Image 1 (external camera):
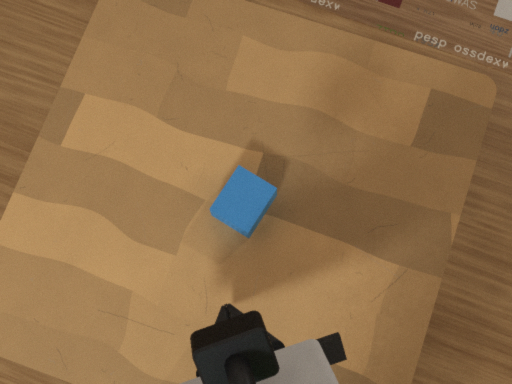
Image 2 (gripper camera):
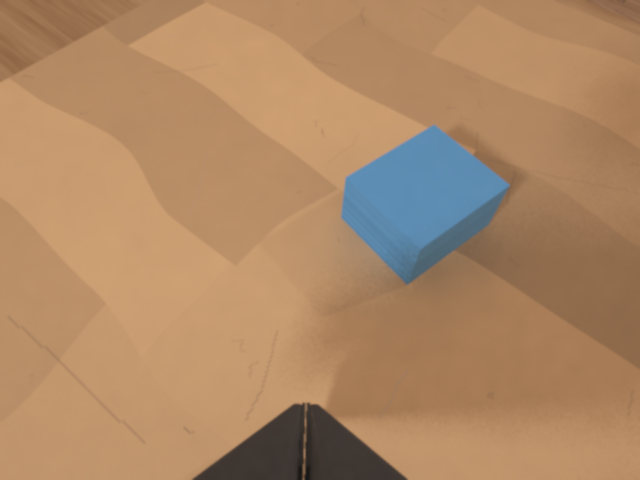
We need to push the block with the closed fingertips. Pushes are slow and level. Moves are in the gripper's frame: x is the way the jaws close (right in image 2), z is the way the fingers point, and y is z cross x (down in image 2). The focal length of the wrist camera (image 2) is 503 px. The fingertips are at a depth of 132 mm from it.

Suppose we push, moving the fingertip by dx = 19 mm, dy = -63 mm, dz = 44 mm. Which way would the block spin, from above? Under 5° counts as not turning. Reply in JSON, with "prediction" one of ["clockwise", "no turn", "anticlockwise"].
{"prediction": "clockwise"}

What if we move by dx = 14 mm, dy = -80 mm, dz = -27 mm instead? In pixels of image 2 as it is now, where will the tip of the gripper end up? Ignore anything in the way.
[383, 91]

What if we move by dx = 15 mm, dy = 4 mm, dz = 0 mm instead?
[360, 439]

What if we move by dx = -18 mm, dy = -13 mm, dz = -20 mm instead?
[223, 396]
